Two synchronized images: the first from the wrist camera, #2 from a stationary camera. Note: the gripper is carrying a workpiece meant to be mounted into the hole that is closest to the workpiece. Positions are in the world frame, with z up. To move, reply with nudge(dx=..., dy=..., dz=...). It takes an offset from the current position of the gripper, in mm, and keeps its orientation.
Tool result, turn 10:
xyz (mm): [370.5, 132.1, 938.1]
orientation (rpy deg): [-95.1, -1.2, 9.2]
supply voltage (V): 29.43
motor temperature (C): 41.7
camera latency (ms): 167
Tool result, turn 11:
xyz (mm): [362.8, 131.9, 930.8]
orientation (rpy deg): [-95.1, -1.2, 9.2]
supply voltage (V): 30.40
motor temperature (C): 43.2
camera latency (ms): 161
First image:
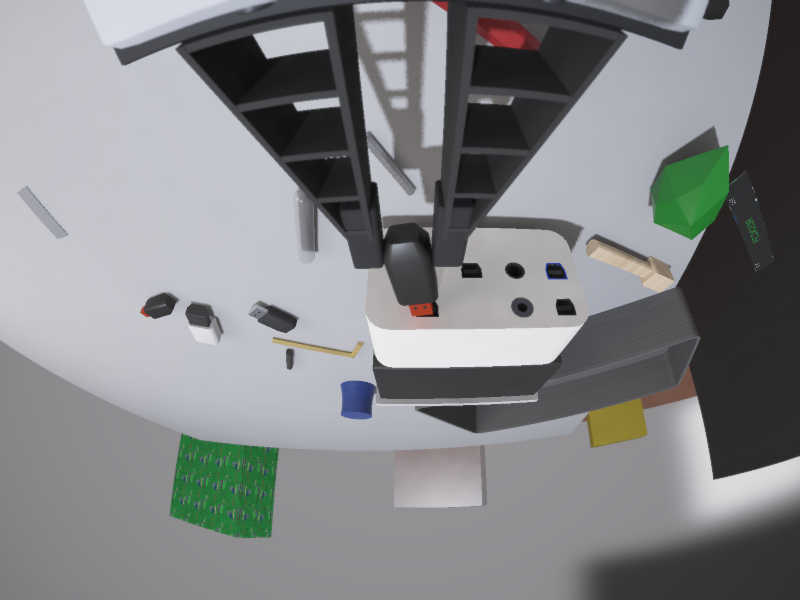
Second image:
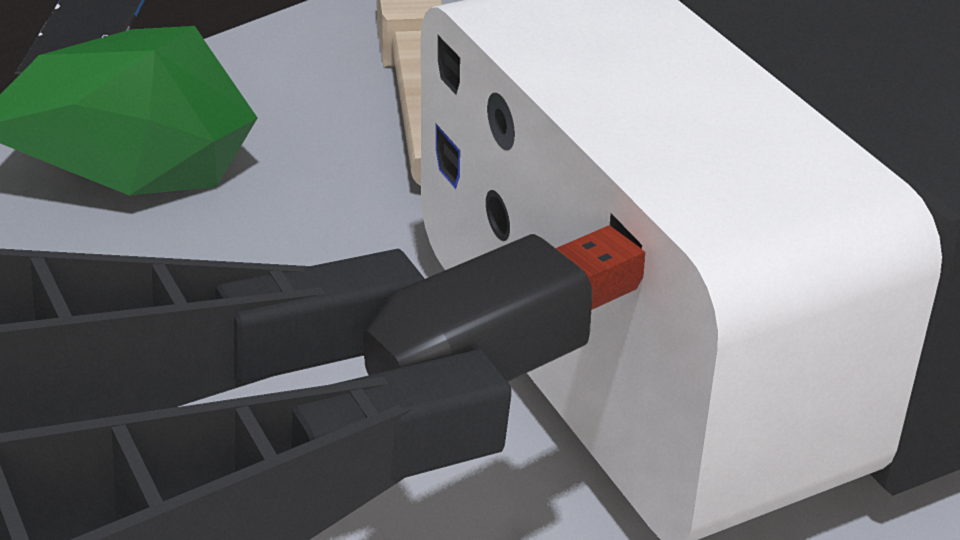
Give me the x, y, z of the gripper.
[362.8, 131.9, 930.8]
